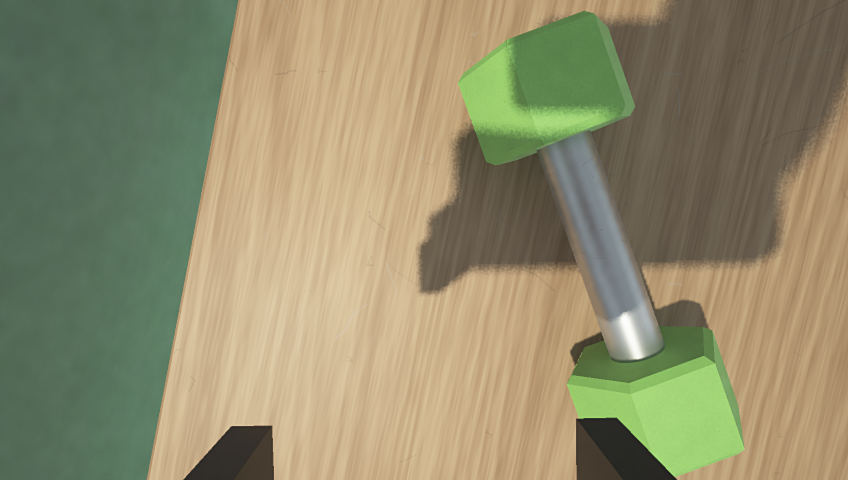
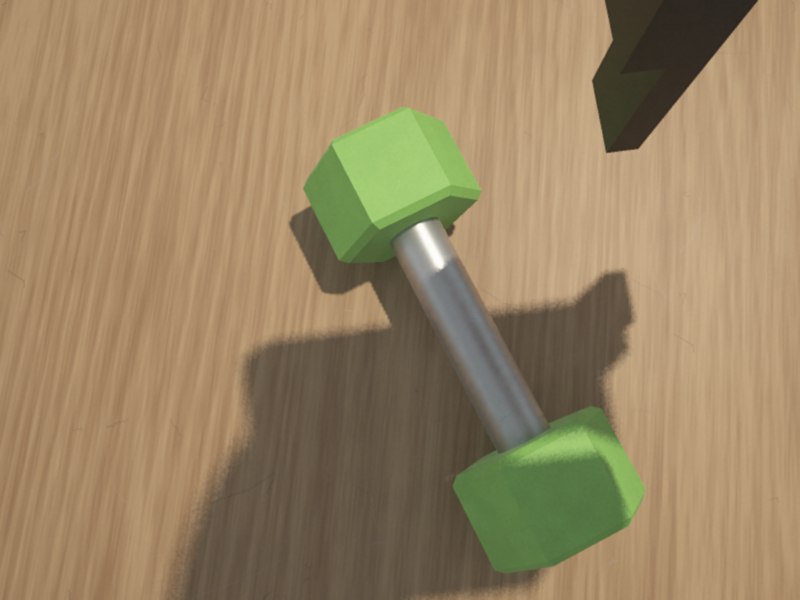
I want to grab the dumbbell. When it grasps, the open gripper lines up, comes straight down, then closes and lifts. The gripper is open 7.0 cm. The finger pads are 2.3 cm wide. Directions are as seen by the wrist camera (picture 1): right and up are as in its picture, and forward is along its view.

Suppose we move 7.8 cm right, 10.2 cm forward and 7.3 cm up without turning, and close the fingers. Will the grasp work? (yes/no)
no

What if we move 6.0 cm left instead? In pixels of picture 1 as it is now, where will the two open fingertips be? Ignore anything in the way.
(19, 470) and (318, 463)

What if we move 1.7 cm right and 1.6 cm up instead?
(346, 403) and (644, 396)

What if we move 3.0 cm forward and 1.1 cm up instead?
(305, 385) and (543, 380)
